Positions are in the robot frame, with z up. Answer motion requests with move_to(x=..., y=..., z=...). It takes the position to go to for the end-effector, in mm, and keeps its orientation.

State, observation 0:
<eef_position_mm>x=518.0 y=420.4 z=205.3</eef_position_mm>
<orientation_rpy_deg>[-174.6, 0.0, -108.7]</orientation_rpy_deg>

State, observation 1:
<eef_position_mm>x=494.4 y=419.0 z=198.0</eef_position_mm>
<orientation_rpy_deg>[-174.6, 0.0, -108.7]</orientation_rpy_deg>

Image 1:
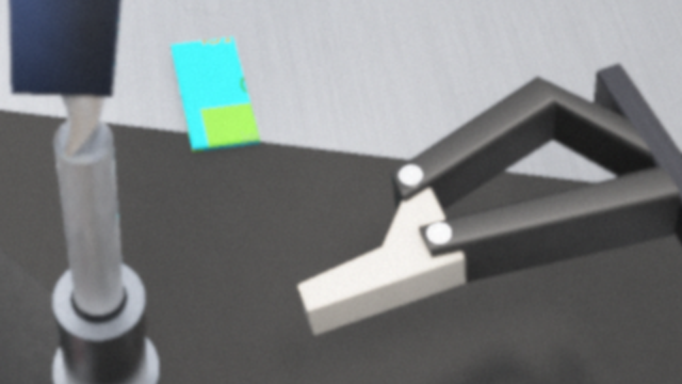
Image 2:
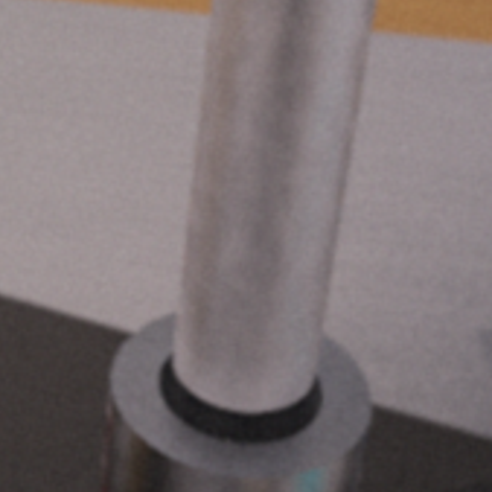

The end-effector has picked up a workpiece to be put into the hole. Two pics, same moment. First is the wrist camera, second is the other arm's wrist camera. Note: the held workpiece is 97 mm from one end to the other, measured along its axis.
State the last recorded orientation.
[-174.6, 0.0, -108.7]
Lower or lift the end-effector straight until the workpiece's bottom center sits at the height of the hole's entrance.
move_to(x=494.4, y=419.0, z=196.8)
